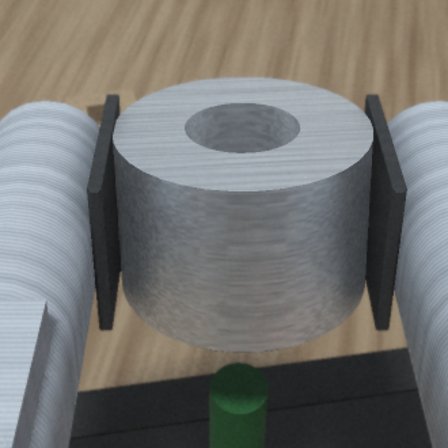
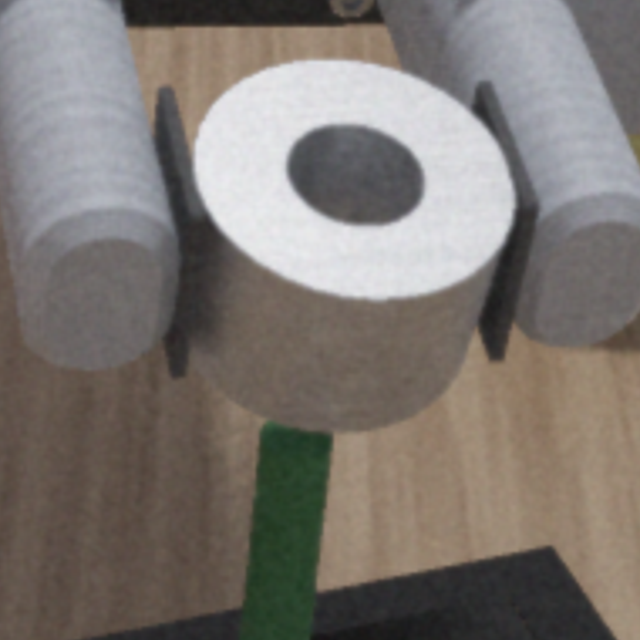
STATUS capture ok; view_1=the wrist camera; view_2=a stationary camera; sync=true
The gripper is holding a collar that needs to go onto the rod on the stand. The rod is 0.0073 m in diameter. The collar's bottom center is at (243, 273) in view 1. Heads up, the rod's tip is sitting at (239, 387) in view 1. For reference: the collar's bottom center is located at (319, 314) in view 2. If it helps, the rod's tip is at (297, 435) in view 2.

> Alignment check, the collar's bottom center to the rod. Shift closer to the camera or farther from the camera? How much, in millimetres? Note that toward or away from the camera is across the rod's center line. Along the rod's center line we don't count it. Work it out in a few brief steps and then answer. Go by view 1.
View 1: bottom at (243, 273), rod at (239, 387)
View 2: bottom at (319, 314), rod at (297, 435)
Let g be the gap along the axis, d the offset away from view 1's camera, and s the offset to the right in view 1
s ≈ -0.1 mm
In view 1 it looks 12.6 mm out along the axis: 0.56 g + 0.83 d = 12.6
In view 2 it looks 11.5 mm out along the axis: 0.79 g - 0.6 d - 0.13 s = 11.5
Solving: g = 17.2 mm, d = 3.6 mm
So: Closer, 3.6 mm
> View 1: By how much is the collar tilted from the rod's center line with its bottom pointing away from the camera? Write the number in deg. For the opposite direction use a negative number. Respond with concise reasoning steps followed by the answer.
If it were straight, the collar would be seen about 41° from end-on
It's seen about 55° from end-on
Its top leans 55 - 41 = 14° farther from the camera, so its bottom points closer to the camera
So: -14
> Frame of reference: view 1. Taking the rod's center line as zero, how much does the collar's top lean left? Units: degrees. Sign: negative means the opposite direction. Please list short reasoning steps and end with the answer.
Bottom at (243, 273)
10 mm back along its center line: (242, 199)
If it were straight, that would be at (245, 213)
The difference has a component of 3.5 px left
At about 8.94 px/mm, that's 3.5 / 8.94 = 0.4 mm
Its top leans asin(0.4 / 10) = 2° that way, so its bottom points right
So: 2
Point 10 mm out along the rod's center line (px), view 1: (241, 338)
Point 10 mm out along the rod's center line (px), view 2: (305, 354)
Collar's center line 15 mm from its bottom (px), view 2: (347, 206)
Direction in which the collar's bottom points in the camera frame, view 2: [-0.21, 0.63, 0.74]
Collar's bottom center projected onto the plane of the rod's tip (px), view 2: (303, 458)
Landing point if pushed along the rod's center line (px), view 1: (239, 363)
